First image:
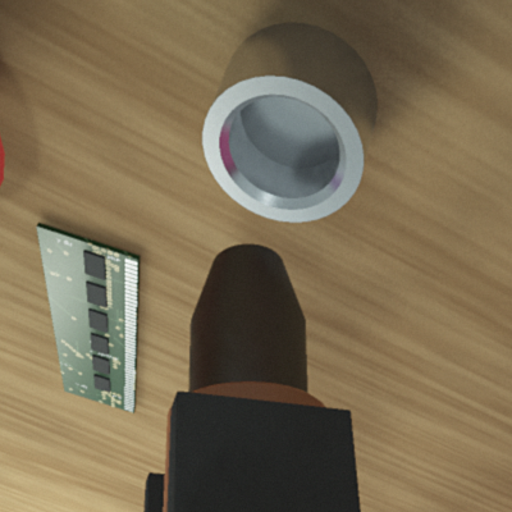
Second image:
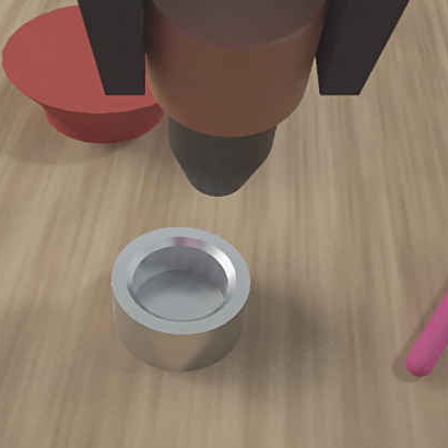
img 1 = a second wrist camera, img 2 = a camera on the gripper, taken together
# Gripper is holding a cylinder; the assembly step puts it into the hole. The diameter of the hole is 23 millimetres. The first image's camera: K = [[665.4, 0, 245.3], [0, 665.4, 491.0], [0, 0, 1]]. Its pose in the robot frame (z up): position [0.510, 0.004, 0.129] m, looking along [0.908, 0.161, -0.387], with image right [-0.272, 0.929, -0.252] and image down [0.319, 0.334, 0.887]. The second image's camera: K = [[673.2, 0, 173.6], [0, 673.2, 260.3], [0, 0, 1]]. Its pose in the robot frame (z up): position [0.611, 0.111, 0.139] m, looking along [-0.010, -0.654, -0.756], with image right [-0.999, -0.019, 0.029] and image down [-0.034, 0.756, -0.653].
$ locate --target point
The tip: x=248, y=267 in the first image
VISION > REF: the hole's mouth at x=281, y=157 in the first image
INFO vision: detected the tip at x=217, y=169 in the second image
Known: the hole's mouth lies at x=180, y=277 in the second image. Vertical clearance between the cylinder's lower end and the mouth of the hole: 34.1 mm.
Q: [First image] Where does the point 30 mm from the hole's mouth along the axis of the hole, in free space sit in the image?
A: x=244, y=270
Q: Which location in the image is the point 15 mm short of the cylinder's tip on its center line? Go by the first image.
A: x=248, y=344
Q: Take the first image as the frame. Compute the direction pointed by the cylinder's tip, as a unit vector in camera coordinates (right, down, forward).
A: [0.00, -0.95, 0.31]
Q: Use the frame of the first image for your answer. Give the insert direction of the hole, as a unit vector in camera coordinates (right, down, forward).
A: [0.25, -0.89, 0.39]
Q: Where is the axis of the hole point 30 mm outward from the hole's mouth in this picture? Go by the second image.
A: x=186, y=183
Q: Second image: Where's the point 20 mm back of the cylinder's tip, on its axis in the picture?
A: x=223, y=105
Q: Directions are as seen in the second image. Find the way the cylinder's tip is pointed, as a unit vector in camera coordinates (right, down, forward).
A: [0.00, 0.43, 0.90]
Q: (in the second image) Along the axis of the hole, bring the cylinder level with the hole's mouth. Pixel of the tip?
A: x=205, y=278
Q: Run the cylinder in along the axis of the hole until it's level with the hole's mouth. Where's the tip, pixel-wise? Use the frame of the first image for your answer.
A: x=292, y=133
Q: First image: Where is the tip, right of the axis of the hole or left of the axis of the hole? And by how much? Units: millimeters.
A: 1 mm right
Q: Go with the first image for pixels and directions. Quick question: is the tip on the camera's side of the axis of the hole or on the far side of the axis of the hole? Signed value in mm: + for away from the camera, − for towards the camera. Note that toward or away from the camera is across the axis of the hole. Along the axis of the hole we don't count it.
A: -6
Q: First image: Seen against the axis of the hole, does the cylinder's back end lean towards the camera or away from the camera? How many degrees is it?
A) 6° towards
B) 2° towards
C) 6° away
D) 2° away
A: D
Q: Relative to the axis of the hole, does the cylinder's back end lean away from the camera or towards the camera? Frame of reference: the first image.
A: Away
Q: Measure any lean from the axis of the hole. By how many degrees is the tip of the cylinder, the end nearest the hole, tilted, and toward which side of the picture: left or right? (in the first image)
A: 15° to the left
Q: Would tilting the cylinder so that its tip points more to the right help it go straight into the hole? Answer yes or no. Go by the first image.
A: yes
